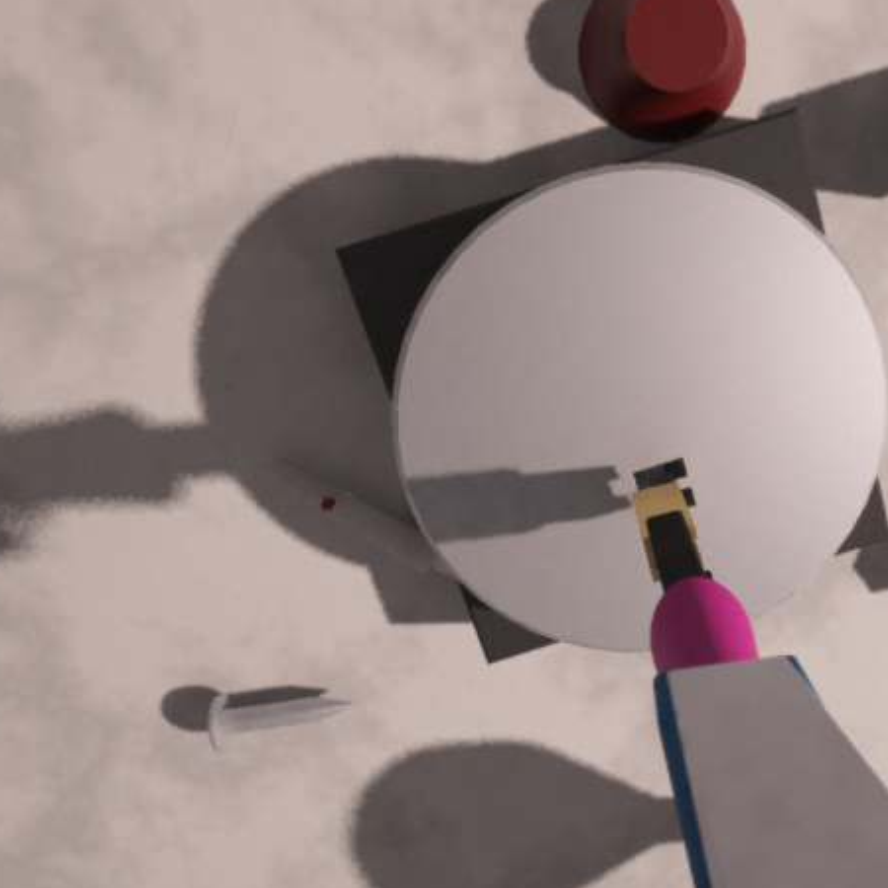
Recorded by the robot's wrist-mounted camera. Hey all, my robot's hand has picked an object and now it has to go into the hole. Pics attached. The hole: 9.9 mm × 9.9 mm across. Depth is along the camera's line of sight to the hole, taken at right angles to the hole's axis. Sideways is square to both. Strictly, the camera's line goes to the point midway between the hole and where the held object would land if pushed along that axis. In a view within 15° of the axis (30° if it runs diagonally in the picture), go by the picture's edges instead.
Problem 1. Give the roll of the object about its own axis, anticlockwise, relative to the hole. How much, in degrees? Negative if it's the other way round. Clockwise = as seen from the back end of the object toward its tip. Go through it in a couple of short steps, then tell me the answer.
Across its tip, its midline runs from (636, 511) to (680, 500)
Matched to the hole, that would run from (636, 512) to (680, 500)
So it's rolled about 2° clockwise
=> -2

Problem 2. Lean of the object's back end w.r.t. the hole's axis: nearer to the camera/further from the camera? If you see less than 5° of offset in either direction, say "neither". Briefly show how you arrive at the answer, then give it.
Tip at (658, 506)
30 mm back along its center line: (688, 602)
If it were straight, that would be at (692, 572)
The difference has a component of 25.8 px further from the camera
At about 6.18 px/mm, that's 25.8 / 6.18 = 4.2 mm
Its back end leans asin(4.2 / 30) = 8° that way, so its tip points nearer to the camera
=> Further

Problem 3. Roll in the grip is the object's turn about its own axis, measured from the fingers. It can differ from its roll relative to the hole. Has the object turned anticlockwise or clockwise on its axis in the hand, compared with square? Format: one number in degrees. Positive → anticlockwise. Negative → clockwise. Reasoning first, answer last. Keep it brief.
Across its tip, its midline runs from (636, 511) to (680, 500)
Square in the fingers, that would run from (636, 509) to (680, 503)
So it's rolled about 7° anticlockwise
=> 7

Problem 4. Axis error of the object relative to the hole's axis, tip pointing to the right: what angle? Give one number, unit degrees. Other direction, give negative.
5

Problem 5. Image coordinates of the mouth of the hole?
(664, 489)

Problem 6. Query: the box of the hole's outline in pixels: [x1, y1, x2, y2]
[634, 459, 693, 518]

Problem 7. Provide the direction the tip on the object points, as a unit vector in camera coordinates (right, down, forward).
[-0.07, -0.38, 0.92]

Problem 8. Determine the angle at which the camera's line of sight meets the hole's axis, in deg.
20°

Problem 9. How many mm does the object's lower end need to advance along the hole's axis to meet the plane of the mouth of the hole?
7.6 mm

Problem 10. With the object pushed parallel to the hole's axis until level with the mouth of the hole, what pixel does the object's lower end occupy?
(651, 493)
